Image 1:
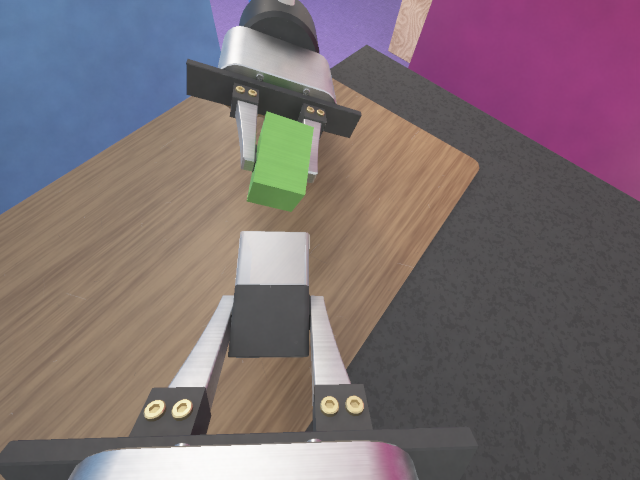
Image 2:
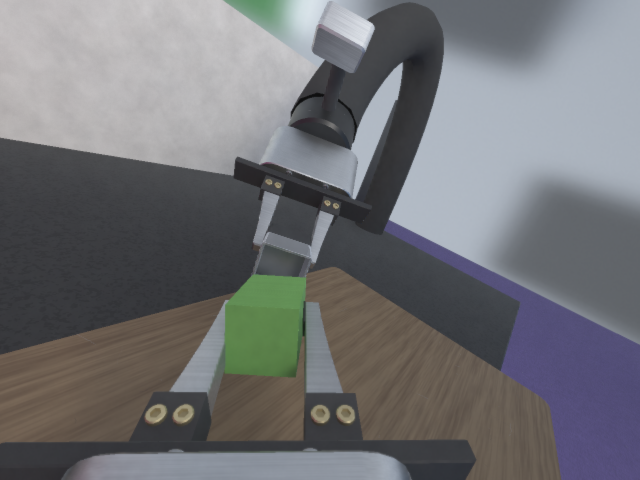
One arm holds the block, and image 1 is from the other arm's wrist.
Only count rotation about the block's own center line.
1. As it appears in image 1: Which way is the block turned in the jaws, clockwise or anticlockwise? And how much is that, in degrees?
0°
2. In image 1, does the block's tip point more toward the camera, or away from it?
Toward
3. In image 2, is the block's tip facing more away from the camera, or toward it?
Away
